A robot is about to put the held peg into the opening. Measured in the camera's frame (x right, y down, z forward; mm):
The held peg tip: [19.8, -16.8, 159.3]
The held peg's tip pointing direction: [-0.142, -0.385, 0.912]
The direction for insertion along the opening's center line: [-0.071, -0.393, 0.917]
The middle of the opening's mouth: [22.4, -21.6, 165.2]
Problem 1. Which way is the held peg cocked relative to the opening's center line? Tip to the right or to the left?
left
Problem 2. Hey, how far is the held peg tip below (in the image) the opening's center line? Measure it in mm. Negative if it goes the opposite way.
2.1
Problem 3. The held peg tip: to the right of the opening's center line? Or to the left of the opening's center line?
left
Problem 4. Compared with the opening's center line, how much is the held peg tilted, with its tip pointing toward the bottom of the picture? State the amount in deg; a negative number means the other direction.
0
